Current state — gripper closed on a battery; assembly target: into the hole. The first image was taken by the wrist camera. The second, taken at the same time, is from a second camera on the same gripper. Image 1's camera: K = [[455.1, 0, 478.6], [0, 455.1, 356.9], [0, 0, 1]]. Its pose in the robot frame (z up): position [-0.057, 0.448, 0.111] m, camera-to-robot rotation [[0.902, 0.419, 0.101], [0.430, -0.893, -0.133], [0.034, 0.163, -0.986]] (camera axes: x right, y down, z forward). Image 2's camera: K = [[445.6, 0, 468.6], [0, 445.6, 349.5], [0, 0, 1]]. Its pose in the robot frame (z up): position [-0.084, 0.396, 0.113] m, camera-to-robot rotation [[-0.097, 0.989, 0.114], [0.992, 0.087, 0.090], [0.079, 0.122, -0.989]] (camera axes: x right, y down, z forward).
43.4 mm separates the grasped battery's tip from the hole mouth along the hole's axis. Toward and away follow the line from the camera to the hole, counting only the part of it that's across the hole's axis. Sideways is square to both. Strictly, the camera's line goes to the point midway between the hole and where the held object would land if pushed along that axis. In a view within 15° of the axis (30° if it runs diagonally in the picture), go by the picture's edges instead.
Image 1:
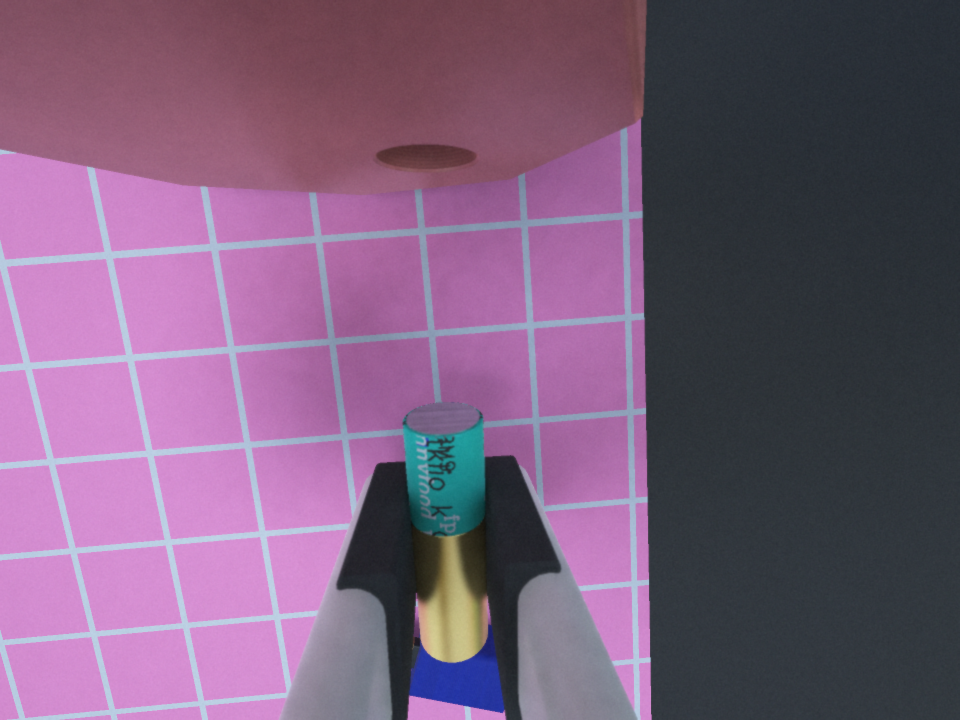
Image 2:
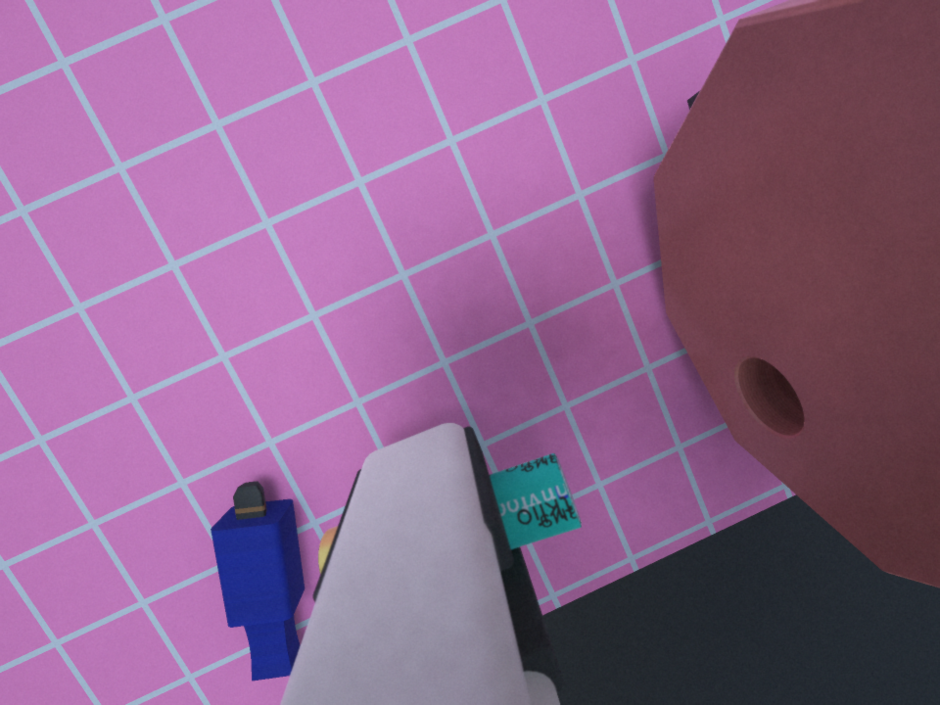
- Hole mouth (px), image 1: [427, 160]
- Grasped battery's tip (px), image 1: [443, 416]
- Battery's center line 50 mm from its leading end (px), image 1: [454, 631]
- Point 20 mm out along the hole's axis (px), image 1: [432, 283]
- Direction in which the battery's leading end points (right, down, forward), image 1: [-0.02, -0.95, -0.31]
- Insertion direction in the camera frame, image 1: [-0.02, -0.99, -0.16]
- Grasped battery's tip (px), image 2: [568, 488]
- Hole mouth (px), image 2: [766, 397]
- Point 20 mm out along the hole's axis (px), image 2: [674, 435]
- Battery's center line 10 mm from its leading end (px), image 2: [519, 504]
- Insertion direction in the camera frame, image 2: [0.93, -0.37, 0.03]
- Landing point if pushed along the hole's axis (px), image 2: [774, 404]
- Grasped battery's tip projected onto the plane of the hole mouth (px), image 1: [432, 157]
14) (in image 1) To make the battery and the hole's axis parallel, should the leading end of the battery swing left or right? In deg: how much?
Right, 1°
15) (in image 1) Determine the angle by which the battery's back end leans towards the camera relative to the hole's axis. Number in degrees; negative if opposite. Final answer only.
-9
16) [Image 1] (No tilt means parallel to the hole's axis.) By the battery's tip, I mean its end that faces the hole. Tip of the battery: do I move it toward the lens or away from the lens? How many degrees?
Away from the lens, 9°
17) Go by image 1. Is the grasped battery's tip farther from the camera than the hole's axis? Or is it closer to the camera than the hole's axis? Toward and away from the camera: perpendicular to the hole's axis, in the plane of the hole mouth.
Closer
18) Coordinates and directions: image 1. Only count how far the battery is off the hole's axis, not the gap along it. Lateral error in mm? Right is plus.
1 mm
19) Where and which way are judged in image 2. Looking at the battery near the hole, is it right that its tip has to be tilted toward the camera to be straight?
No
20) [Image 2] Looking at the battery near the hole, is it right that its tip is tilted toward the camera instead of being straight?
Yes
